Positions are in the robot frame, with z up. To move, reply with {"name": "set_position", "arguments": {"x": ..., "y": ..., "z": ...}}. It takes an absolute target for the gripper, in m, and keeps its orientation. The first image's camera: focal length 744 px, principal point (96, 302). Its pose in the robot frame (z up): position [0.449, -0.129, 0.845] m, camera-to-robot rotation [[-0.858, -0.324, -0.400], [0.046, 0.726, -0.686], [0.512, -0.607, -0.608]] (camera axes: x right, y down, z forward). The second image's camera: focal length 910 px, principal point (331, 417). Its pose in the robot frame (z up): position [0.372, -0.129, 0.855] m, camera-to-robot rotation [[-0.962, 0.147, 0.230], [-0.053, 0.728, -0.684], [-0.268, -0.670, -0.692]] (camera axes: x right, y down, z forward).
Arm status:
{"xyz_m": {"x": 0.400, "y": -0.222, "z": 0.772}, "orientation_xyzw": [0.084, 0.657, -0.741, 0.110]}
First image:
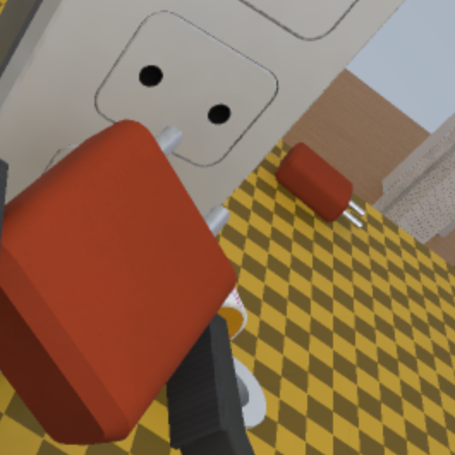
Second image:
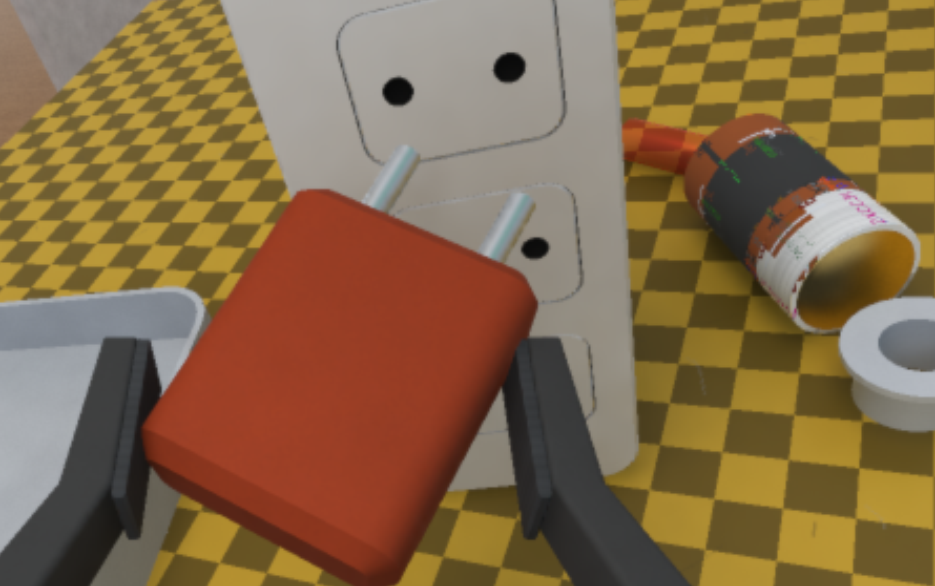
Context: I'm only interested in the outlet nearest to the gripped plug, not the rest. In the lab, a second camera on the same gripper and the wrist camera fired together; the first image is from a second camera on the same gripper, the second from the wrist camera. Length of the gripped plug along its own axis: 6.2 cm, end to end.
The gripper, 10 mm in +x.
{"name": "set_position", "arguments": {"x": 0.410, "y": -0.222, "z": 0.772}}

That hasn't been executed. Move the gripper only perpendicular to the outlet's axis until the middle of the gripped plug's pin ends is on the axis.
{"name": "set_position", "arguments": {"x": 0.402, "y": -0.222, "z": 0.774}}

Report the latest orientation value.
[0.084, 0.657, -0.741, 0.110]
